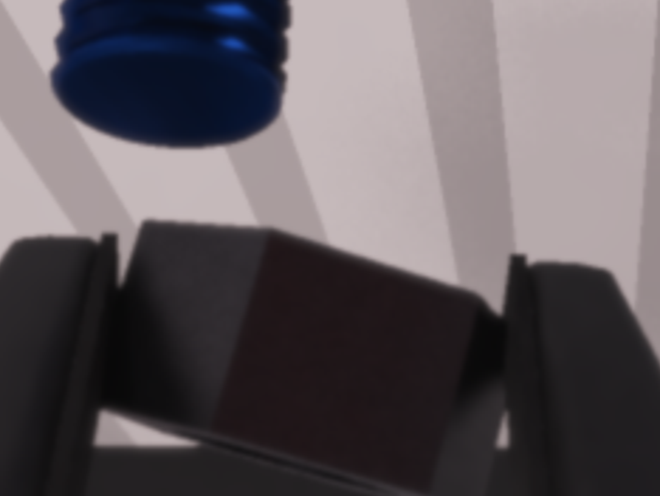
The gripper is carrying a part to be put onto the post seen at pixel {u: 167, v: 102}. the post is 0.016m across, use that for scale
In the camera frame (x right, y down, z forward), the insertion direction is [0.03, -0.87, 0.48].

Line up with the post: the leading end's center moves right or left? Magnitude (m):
Left, 0.013 m
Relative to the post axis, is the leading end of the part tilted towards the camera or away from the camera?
Towards
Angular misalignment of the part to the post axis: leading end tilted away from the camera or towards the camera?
Towards
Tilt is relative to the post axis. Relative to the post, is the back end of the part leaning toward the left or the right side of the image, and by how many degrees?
Toward the left side, 12 degrees
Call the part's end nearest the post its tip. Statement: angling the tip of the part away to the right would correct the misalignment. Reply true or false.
false
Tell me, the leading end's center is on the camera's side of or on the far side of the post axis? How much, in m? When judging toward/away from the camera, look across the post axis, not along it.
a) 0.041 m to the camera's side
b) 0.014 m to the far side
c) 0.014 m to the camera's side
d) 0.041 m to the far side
b
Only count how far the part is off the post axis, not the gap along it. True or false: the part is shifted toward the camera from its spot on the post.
False
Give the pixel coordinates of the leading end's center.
[337, 278]
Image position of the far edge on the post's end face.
[169, 148]
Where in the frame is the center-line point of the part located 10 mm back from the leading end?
[298, 412]
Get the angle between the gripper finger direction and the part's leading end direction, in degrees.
40°
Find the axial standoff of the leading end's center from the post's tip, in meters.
0.006 m
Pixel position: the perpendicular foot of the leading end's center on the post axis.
[158, 186]
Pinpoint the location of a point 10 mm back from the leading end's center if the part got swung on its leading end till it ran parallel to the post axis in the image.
[330, 412]
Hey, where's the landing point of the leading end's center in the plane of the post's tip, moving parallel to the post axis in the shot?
[340, 200]
